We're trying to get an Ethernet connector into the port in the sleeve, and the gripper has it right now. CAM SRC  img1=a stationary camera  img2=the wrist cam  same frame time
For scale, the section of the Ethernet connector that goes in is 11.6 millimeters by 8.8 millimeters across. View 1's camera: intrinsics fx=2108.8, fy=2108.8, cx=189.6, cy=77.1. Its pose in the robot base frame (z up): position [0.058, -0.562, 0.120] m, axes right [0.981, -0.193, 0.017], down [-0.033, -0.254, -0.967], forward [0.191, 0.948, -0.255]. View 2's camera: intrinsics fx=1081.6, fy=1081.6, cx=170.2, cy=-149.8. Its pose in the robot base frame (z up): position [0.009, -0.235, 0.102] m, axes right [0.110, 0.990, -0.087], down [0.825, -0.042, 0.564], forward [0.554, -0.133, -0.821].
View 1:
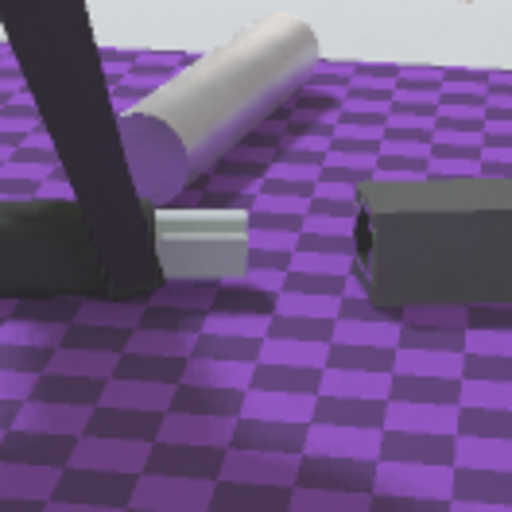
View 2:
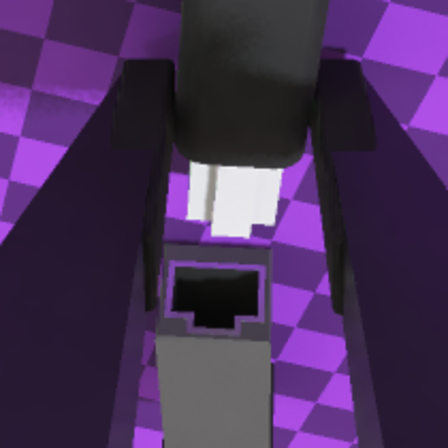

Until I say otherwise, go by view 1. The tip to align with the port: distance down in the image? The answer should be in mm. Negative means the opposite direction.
-0.2
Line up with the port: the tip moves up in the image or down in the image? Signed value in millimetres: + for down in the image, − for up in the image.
-0.2
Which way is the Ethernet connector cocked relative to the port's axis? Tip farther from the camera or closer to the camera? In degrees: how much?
4.6° closer
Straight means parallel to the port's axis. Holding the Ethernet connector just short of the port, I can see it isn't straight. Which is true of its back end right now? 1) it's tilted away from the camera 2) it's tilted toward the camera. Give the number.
1
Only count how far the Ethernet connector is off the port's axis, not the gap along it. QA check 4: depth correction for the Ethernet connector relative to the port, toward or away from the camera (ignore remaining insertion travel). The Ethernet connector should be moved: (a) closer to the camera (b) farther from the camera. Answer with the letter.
a
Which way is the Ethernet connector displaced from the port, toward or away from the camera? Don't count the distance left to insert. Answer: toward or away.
away
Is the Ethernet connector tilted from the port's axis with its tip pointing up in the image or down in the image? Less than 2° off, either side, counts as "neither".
neither
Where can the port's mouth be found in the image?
[363, 242]
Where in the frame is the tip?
[246, 246]
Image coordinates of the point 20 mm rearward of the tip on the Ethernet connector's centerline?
[122, 247]
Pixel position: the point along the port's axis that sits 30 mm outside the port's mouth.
[178, 247]
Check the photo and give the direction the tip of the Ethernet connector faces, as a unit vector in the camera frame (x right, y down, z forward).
[1.00, 0.00, 0.04]
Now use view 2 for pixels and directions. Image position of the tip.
[230, 202]
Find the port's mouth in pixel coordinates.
[215, 290]
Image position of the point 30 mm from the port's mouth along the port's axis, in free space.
[211, 152]
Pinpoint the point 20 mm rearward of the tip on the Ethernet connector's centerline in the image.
[242, 100]
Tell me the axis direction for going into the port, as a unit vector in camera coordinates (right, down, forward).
[0.04, 0.83, 0.56]
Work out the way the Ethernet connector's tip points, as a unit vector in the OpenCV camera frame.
[-0.04, 0.83, 0.56]
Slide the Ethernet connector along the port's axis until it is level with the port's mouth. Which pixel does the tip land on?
[231, 285]
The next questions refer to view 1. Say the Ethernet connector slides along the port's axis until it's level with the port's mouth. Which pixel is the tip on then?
[360, 243]
